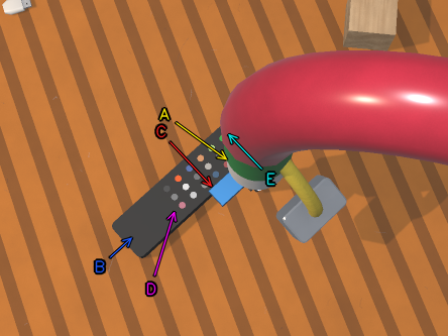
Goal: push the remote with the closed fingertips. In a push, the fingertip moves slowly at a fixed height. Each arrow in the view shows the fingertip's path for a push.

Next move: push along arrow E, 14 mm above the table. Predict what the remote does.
It slides, and turns counterclockwise by about 20° (seen from above).
